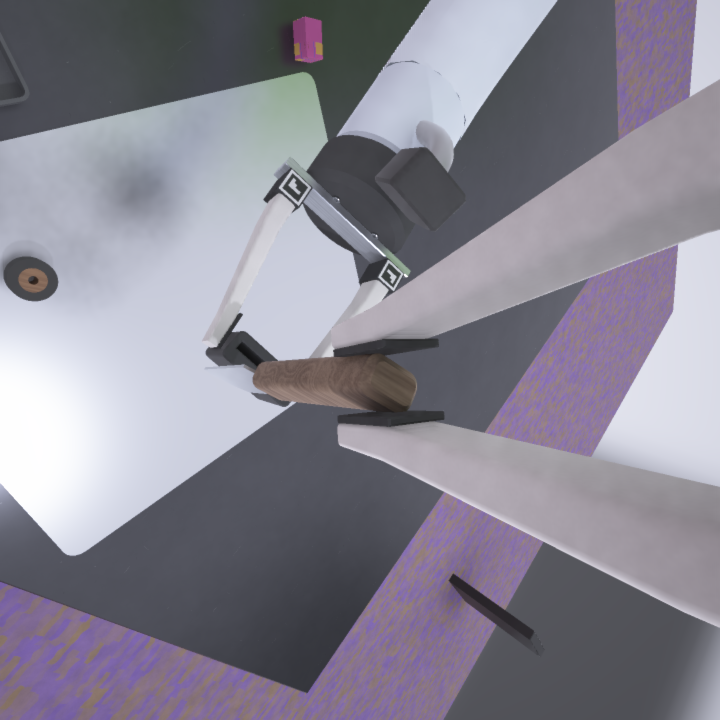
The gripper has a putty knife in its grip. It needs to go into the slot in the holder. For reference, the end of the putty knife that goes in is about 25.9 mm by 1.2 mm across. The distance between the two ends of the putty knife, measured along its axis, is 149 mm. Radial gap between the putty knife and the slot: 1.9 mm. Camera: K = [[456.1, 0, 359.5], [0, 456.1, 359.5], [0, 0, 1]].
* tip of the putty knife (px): [223, 380]
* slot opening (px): [259, 362]
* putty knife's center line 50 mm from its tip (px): [256, 380]
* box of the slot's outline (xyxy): [236, 341, 281, 383]
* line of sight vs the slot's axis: 18°
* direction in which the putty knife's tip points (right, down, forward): [-0.53, 0.03, 0.84]
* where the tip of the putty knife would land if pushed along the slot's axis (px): [221, 379]
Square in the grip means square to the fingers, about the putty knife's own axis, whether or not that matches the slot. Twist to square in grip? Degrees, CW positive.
-30°
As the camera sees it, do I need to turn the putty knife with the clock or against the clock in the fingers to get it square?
against
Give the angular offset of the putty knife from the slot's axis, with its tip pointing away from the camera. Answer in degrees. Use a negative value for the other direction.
-1
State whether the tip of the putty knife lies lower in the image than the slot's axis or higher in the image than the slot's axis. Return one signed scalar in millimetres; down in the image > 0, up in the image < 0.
12.3
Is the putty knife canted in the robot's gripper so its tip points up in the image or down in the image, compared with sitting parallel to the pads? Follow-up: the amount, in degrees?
up, 3°
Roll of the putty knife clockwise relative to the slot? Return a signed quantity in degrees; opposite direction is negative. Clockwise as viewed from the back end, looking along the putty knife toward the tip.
-13
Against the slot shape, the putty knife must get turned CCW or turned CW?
CW
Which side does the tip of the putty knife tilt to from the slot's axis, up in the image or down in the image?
down
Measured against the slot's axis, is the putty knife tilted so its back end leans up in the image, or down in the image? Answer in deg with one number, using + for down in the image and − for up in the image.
-3
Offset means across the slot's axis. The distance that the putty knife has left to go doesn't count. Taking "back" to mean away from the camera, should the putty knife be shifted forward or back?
back
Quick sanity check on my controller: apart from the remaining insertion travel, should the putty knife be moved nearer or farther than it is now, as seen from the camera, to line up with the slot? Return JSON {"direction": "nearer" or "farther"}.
{"direction": "farther"}
